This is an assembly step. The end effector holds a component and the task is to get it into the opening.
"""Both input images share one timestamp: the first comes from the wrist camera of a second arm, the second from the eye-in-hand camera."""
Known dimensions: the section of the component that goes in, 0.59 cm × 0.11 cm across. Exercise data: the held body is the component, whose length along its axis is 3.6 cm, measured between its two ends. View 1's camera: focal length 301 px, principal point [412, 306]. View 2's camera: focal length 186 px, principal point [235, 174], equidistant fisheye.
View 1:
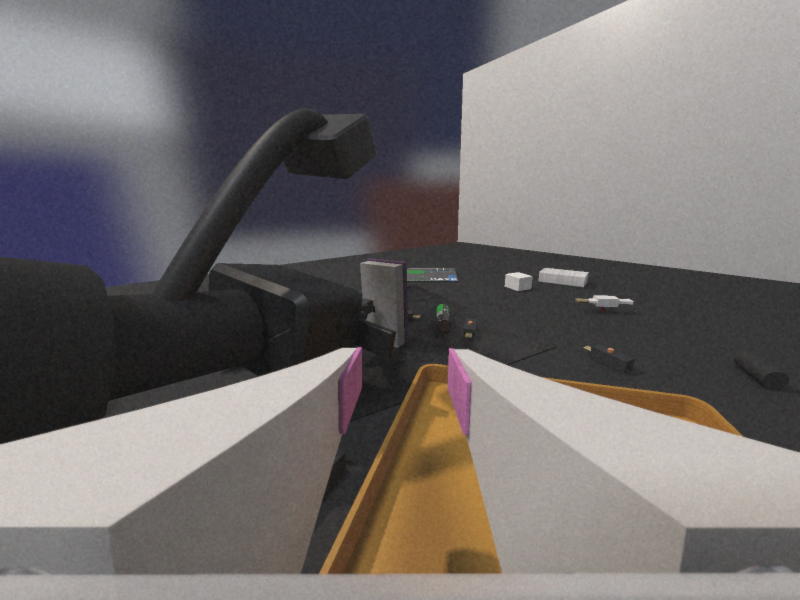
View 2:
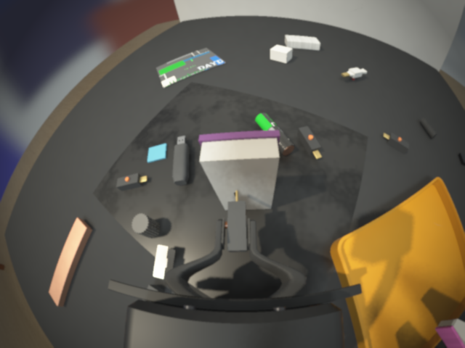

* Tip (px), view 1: [373, 302]
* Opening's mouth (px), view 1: [374, 309]
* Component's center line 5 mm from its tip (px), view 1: [370, 303]
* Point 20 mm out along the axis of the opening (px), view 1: [359, 316]
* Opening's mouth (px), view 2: [236, 194]
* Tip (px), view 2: [237, 192]
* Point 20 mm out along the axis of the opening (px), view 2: [235, 224]
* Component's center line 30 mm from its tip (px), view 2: [237, 240]
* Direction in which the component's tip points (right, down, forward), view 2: [-0.01, -0.87, 0.49]
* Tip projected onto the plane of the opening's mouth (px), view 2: [237, 189]
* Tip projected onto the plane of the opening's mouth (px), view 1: [374, 301]

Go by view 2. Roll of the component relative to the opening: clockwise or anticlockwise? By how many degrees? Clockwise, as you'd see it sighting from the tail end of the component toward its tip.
Can't tell exactly from this view: somewhere between 28° clockwise and 11° anticlockwise. I'd look again from closer, or from another side.

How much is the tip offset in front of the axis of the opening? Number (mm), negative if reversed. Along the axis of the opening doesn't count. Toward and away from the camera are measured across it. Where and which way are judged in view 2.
7.7

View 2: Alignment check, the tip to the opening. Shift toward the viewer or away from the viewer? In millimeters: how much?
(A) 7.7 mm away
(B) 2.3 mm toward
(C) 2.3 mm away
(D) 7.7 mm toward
A

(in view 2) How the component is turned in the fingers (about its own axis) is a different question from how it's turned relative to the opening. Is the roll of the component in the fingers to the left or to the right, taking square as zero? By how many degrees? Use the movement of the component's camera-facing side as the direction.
Unclear from this view: probably between 11° left and 28° right. A closer look or another angle would help.

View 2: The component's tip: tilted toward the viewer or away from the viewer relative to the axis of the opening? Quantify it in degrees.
0°
